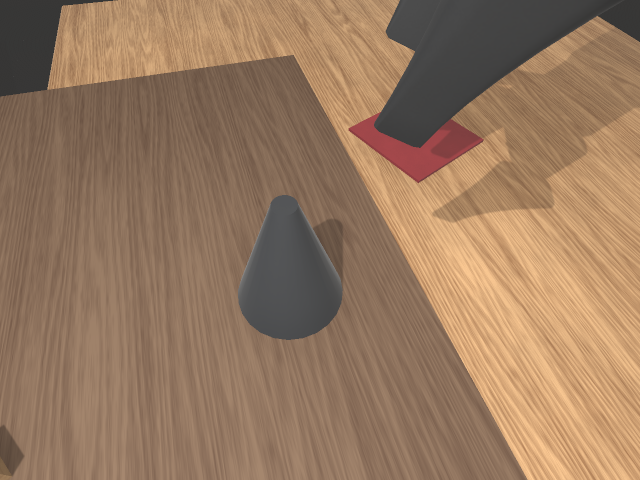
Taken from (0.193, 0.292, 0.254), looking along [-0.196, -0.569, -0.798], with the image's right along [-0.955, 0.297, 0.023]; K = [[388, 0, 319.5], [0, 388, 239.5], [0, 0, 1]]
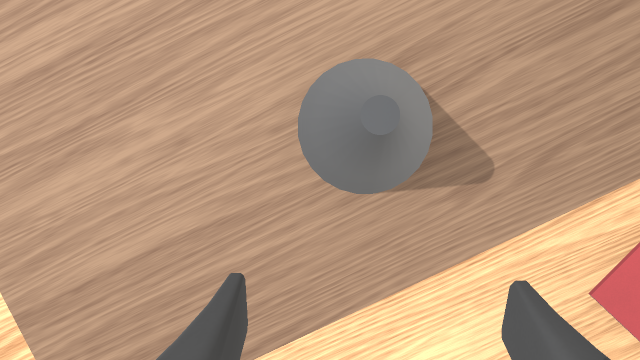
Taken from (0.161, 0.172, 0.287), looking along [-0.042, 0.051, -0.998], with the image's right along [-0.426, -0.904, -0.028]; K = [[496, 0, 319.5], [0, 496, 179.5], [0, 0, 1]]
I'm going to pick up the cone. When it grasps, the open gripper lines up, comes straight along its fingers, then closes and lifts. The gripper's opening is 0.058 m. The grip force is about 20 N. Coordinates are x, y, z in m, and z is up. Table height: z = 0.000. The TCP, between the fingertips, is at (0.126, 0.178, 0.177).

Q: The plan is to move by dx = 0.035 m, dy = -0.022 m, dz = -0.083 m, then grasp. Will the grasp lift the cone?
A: No
